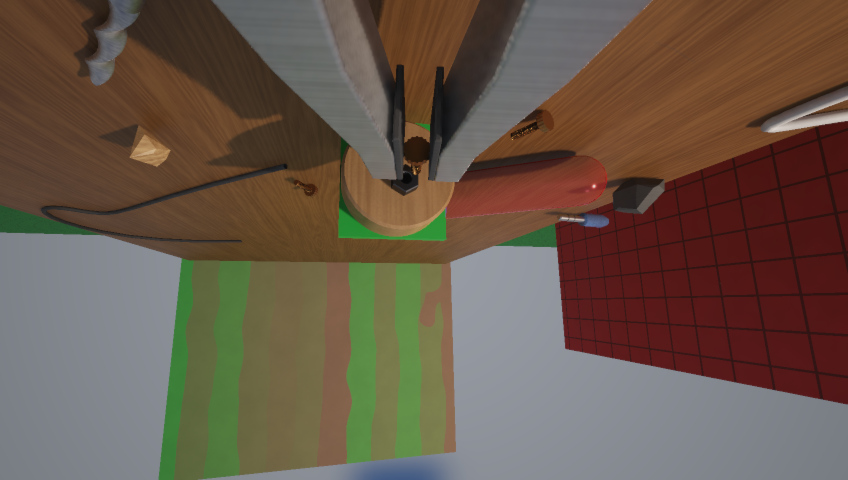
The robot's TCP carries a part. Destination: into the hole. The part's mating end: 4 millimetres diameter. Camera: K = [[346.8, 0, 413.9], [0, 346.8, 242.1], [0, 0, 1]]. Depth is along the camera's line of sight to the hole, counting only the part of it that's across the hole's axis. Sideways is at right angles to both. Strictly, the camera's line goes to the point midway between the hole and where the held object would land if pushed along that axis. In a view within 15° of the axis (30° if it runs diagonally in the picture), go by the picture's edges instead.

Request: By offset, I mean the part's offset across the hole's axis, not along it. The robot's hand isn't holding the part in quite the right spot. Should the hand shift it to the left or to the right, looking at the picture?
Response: It should shift it to the left.

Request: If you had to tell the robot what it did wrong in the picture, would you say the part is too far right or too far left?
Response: I'd say it's too far right.
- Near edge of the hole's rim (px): [403, 182]
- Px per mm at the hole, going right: 2.5
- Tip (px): [416, 170]
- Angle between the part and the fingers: 0.0°
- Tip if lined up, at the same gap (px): [407, 175]

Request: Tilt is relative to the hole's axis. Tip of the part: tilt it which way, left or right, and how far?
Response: 9.6° to the left
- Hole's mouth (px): [406, 177]
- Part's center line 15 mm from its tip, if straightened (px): [425, 154]

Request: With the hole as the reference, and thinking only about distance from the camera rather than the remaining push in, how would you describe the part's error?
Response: Further from the camera than the target

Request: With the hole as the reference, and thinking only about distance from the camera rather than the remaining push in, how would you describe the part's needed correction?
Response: Closer to the camera
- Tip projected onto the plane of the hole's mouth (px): [414, 172]

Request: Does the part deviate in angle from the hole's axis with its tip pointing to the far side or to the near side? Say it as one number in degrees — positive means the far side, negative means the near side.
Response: +6.7
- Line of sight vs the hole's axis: 23.2°
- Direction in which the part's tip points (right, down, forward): [-0.01, 0.15, 0.99]
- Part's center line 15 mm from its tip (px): [416, 155]
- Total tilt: 11.7°
